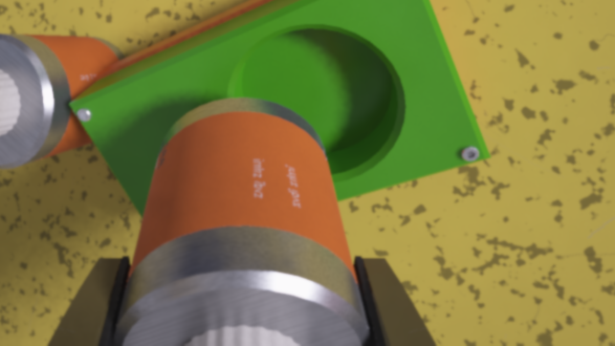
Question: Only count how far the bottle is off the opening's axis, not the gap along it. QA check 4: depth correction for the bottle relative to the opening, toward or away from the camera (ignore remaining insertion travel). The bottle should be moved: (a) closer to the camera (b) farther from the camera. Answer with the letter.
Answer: a
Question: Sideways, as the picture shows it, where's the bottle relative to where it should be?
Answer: Too far left
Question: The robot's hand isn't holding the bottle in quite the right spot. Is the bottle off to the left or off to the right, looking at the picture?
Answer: It's off to the left.
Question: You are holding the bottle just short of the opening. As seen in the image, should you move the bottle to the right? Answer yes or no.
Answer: Yes
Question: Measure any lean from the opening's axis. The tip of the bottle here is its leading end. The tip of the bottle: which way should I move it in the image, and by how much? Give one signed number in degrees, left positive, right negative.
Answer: -12°
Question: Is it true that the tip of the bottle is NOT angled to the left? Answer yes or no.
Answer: no
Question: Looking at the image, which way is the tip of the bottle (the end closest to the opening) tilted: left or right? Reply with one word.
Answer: left
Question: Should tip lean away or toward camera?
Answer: away
